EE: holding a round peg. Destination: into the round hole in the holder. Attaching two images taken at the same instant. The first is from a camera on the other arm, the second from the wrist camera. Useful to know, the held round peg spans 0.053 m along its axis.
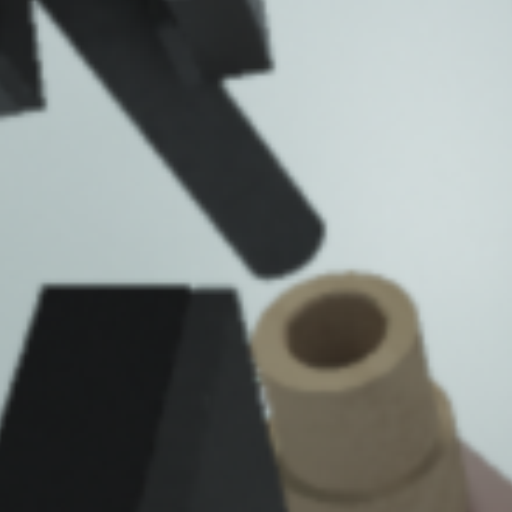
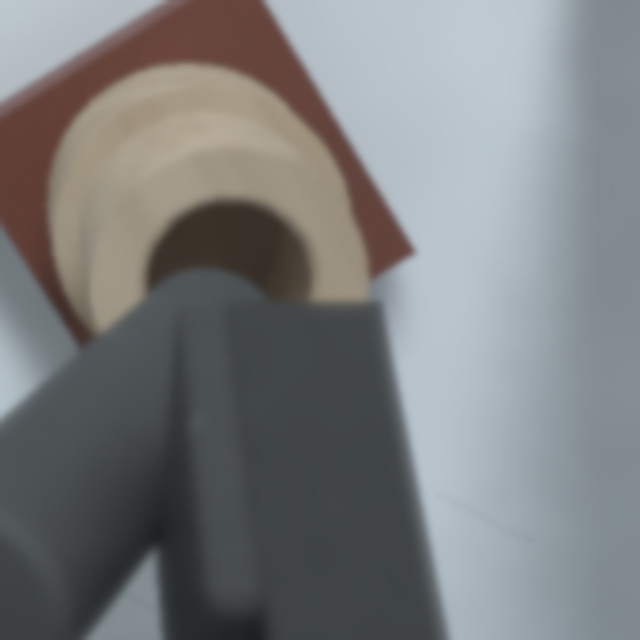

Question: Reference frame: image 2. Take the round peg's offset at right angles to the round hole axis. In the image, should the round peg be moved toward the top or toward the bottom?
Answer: Top
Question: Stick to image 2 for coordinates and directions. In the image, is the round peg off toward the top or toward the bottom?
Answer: Bottom
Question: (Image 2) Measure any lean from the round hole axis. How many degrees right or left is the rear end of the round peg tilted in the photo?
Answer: 18° left.
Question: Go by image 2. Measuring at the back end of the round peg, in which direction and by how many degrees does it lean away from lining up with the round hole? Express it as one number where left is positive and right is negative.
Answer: +18°
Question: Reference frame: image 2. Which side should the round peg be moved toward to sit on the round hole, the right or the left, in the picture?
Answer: right
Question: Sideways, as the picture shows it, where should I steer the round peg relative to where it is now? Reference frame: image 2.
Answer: Further right
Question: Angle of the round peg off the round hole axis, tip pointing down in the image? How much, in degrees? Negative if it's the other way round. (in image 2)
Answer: +1
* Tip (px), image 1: x=289, y=249
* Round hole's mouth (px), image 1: x=335, y=329
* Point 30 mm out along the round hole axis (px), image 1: x=291, y=142
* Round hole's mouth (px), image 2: x=229, y=284
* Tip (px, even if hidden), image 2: x=210, y=343
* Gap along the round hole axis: 15 mm
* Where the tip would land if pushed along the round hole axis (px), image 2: x=188, y=292
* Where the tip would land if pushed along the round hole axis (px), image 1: x=311, y=337
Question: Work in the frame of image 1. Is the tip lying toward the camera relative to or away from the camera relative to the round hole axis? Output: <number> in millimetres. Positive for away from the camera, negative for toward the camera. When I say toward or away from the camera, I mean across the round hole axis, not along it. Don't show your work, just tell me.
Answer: 0
